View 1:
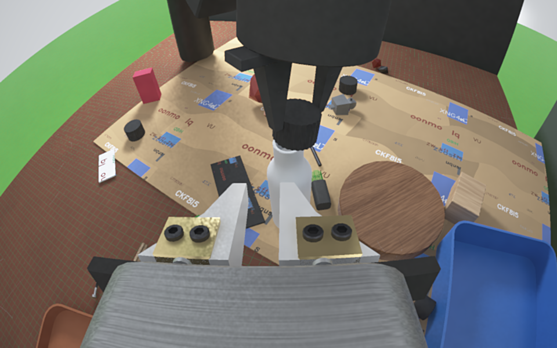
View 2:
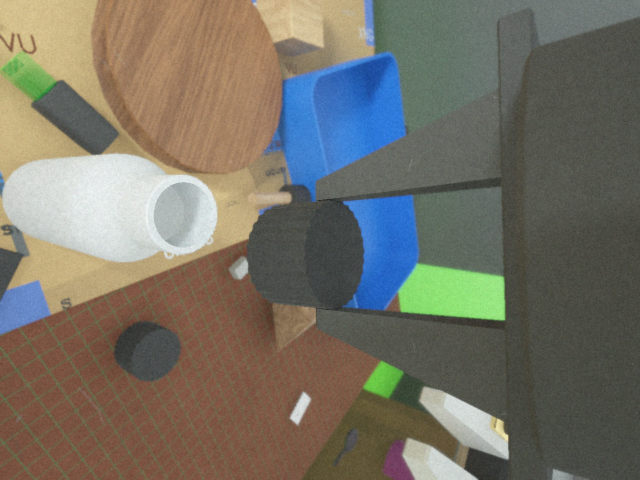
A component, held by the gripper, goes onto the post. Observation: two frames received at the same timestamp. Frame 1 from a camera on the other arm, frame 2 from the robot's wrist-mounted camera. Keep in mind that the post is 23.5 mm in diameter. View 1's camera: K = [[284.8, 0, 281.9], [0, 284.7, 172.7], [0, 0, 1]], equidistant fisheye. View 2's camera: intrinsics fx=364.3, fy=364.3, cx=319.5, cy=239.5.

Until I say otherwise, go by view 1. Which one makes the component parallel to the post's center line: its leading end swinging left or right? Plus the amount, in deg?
7° right
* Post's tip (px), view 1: (288, 142)
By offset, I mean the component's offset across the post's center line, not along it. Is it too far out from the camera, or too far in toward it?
Too far in toward the camera, 19.0 mm.
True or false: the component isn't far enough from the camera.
True
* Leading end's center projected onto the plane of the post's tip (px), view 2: (229, 245)
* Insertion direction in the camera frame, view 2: [-0.80, -0.10, 0.60]
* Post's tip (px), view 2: (185, 215)
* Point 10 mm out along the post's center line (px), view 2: (205, 217)
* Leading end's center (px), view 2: (282, 254)
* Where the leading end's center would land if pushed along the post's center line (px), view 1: (295, 160)
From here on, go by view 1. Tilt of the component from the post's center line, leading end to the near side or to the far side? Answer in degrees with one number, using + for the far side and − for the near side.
-4
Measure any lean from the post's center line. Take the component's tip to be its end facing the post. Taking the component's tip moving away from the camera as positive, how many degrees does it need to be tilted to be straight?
4°
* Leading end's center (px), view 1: (294, 135)
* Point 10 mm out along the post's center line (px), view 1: (287, 132)
